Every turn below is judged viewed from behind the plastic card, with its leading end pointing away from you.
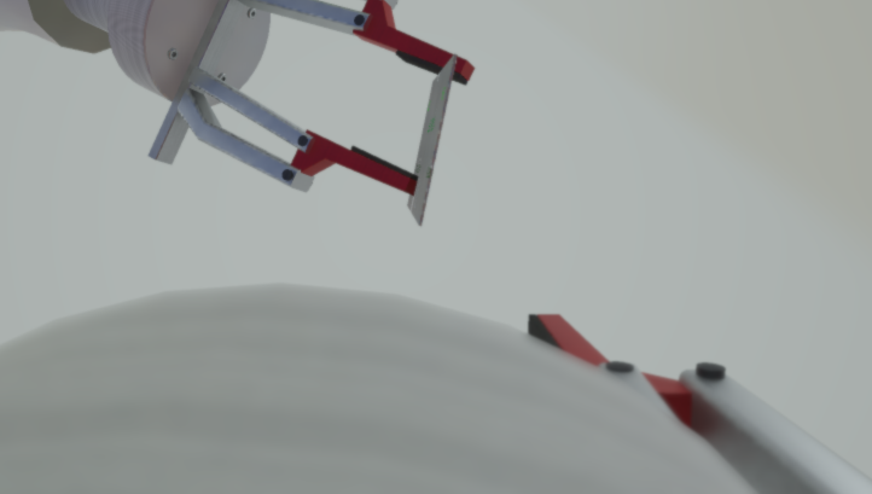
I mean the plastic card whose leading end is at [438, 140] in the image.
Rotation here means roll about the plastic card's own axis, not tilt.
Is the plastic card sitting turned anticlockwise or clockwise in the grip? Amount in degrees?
Clockwise, 14 deg
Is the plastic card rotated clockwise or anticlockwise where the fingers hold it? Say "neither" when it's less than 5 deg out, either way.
Clockwise
